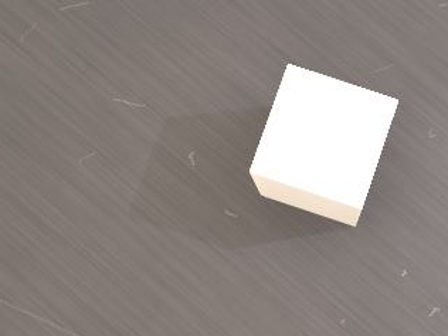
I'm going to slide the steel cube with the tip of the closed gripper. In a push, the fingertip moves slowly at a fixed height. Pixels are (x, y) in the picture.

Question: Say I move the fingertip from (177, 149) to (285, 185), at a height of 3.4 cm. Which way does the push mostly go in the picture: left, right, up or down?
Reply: right

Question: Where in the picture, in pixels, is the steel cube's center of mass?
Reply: (324, 151)

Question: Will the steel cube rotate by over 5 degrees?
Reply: Yes.
